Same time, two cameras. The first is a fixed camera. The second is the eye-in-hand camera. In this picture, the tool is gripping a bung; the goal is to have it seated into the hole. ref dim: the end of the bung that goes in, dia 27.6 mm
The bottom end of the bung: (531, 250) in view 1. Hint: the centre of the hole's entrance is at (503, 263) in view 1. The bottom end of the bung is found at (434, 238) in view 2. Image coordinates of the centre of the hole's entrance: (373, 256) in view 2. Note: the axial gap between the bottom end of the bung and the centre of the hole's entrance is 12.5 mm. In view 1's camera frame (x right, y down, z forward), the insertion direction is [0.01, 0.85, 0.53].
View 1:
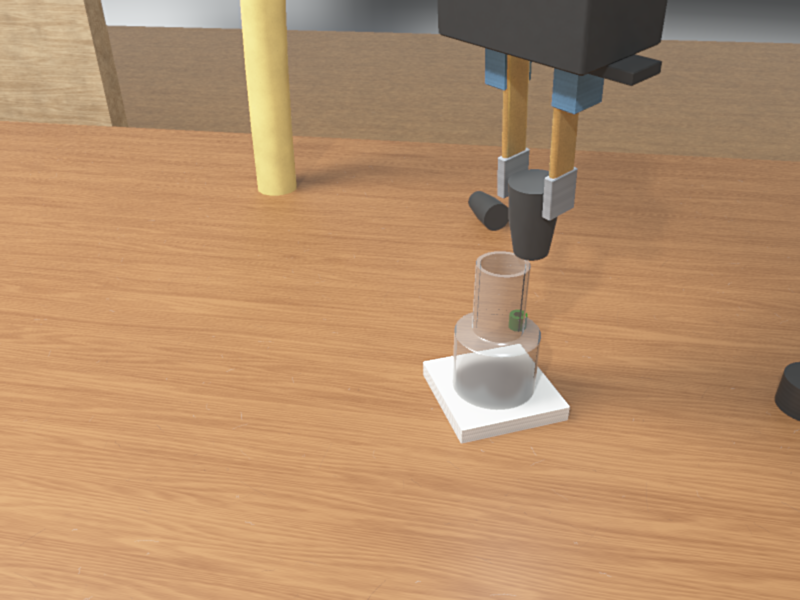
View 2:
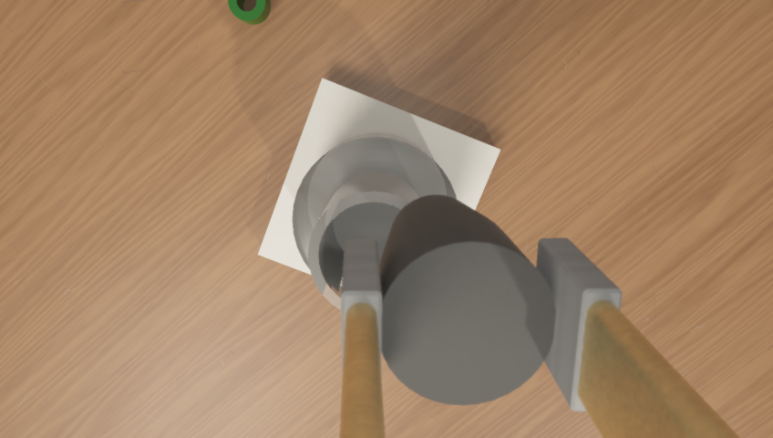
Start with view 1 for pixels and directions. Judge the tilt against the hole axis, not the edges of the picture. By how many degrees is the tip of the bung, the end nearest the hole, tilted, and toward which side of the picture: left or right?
3° to the right

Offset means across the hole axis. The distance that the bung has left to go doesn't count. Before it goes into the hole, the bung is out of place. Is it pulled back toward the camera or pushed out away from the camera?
Pulled back

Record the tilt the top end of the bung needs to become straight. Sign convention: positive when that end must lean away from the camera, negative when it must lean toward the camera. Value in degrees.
6°

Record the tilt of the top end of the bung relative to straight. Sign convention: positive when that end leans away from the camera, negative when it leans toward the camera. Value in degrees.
-6°

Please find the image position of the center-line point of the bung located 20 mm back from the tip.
(532, 221)

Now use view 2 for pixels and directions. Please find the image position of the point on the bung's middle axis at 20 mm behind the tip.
(446, 269)

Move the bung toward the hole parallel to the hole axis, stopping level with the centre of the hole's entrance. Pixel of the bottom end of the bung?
(430, 228)

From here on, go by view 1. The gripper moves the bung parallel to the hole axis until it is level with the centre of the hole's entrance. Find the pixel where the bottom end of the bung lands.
(529, 269)

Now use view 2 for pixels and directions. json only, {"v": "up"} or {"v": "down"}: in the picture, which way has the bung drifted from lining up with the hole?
{"v": "up"}

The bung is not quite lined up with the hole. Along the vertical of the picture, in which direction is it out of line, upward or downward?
Upward

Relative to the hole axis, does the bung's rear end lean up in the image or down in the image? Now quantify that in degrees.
Down, 7 degrees

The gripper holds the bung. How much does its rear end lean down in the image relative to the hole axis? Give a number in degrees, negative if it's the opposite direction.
7
